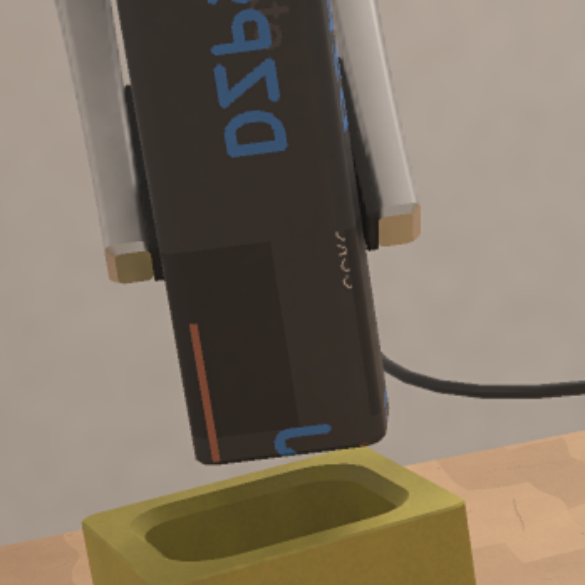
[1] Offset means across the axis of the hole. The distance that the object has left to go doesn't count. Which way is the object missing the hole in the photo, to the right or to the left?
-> It's missing it to the right.
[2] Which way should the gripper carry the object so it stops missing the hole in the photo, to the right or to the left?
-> It should carry it to the left.
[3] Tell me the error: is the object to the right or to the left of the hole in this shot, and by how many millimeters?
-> To the right, 5.7 millimeters
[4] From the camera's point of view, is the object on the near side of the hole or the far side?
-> The far side.
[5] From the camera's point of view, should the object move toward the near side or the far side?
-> Toward the near side.
